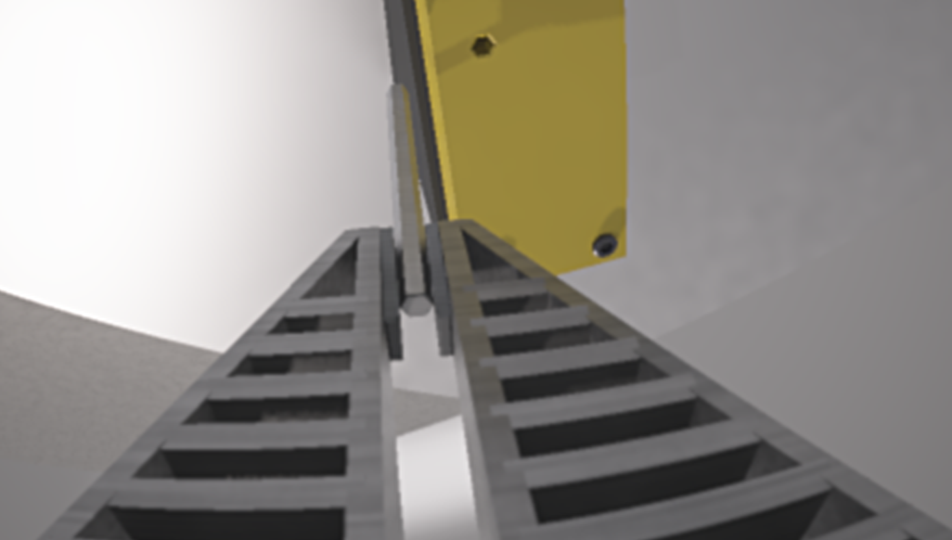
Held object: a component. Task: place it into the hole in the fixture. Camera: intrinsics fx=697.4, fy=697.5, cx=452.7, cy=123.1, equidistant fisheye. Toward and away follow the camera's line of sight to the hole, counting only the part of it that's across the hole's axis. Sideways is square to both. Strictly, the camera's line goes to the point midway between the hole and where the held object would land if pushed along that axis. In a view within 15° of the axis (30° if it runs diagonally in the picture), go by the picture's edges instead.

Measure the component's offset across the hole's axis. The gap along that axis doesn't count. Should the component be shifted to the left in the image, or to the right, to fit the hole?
It should be shifted to the right.
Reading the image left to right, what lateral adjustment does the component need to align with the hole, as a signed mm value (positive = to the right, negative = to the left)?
+17 mm
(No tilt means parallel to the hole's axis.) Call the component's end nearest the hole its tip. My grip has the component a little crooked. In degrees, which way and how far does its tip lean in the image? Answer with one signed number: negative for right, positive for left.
-6°
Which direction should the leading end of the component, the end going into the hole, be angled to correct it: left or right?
left
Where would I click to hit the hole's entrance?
x=483, y=46
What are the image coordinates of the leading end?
x=397, y=92
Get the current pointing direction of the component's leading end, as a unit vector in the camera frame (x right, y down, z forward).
[-0.11, -0.44, 0.89]
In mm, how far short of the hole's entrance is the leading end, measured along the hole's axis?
3 mm
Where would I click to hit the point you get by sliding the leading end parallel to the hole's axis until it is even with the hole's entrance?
x=394, y=85
